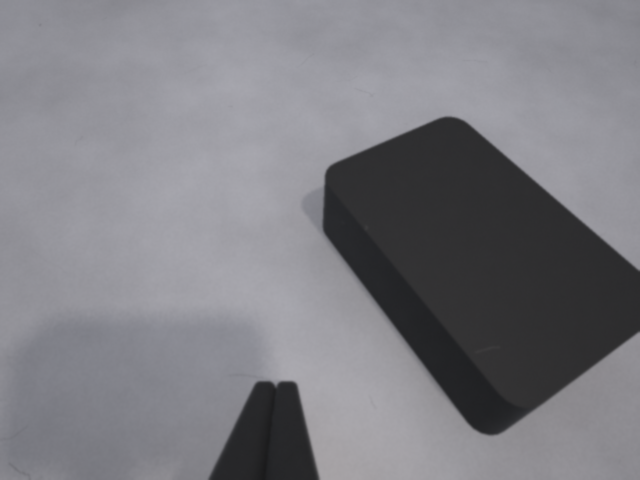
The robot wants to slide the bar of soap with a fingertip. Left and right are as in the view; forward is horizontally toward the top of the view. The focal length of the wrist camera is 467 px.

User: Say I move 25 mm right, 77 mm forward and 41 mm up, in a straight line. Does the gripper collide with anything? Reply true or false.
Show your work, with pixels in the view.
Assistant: Path of the gripper's tip: (276, 393) to (374, 65)
Height above the table: 10 mm to 51 mm
Nothing is in the way.
Answer: false

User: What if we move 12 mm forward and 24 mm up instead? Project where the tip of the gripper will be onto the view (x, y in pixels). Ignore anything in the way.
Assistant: (273, 305)
